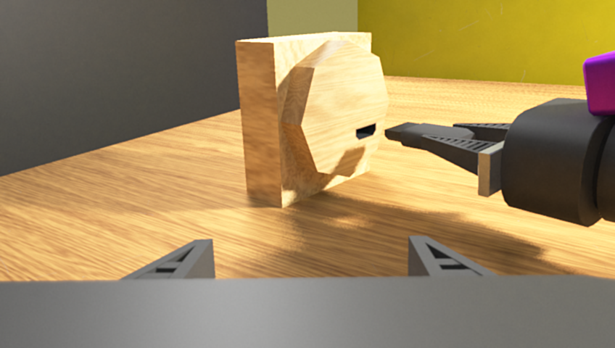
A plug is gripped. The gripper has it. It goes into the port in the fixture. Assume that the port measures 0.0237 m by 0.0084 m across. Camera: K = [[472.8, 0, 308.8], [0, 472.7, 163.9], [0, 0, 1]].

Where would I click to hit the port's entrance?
(366, 131)
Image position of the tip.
(396, 131)
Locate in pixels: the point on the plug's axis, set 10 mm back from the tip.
(407, 133)
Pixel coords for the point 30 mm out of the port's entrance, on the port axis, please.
(402, 138)
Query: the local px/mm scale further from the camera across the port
0.8
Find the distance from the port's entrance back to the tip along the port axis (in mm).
22.0
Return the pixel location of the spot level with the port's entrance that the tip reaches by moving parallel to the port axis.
(369, 126)
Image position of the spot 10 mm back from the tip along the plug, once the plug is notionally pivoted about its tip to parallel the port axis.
(408, 133)
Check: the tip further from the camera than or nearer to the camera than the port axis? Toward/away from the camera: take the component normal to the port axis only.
Further
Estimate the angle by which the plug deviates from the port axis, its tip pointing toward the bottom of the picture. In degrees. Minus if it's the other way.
+0.1
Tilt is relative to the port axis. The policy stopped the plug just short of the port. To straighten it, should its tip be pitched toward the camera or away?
Its tip should be pitched toward the camera.
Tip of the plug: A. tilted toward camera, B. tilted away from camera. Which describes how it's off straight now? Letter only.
B
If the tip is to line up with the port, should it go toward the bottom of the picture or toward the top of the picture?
Down
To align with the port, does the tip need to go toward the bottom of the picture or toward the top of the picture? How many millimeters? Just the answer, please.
3.9 mm down
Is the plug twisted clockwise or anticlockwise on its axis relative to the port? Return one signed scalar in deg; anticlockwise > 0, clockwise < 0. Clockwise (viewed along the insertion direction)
+2.8
